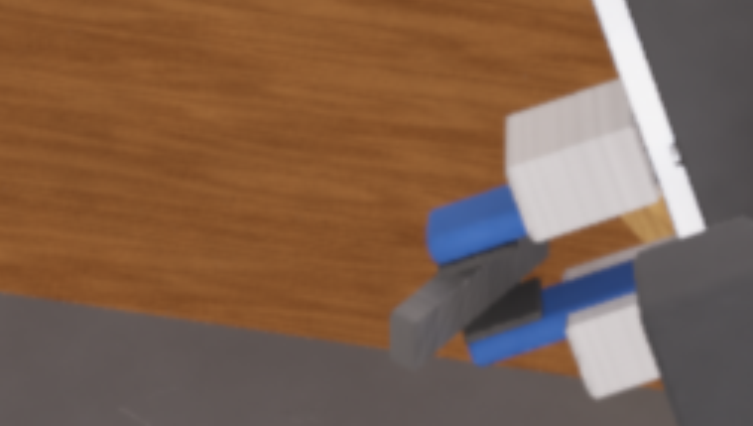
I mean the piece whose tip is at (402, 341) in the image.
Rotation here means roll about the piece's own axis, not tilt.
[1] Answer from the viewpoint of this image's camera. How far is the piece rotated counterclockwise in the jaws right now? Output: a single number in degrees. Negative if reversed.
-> -28

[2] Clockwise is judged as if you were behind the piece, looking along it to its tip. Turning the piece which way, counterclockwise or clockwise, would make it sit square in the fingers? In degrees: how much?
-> clockwise, 28 degrees
